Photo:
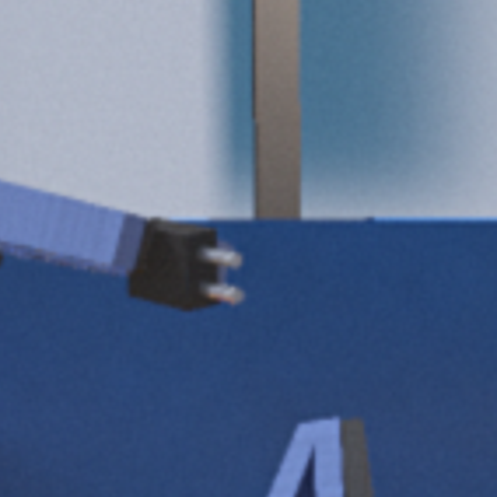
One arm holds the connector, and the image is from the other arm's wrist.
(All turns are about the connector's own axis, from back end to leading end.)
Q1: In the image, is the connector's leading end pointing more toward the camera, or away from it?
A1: toward
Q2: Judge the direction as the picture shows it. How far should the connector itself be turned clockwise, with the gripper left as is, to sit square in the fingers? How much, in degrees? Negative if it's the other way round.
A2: +22
